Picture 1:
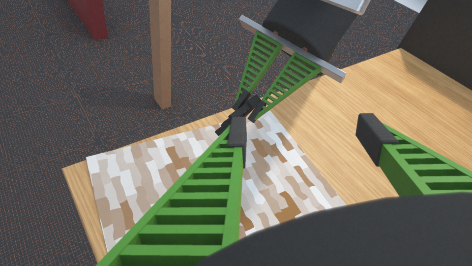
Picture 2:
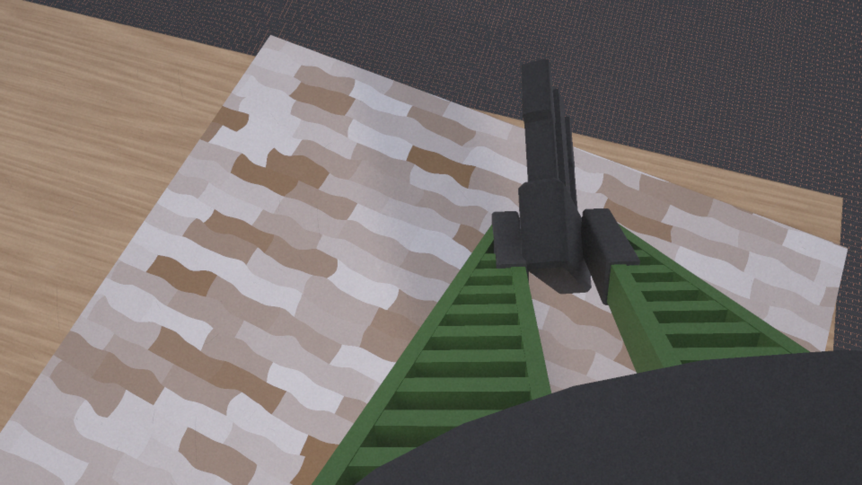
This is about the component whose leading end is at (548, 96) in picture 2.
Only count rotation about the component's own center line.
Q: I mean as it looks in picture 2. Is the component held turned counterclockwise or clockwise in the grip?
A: counterclockwise
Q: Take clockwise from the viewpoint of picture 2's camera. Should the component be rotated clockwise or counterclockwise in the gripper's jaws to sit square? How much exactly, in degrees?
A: 18° clockwise
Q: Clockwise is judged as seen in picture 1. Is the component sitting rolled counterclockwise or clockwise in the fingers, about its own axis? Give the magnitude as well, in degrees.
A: 18° clockwise
